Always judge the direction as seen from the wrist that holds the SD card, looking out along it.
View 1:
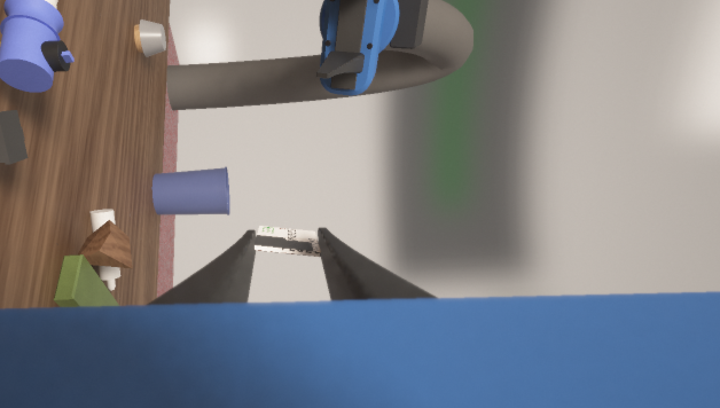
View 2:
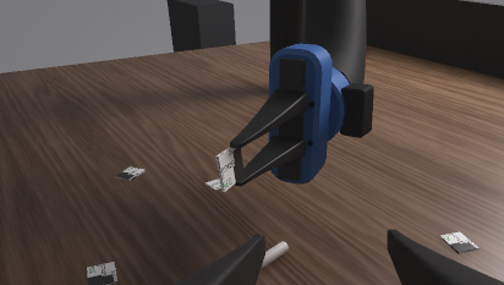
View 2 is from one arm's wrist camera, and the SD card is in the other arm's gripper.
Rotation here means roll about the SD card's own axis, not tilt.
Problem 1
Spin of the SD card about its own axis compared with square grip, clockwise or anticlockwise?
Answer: Clockwise

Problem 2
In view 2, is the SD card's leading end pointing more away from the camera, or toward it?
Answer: Toward

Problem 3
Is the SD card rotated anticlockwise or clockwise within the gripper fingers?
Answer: Clockwise
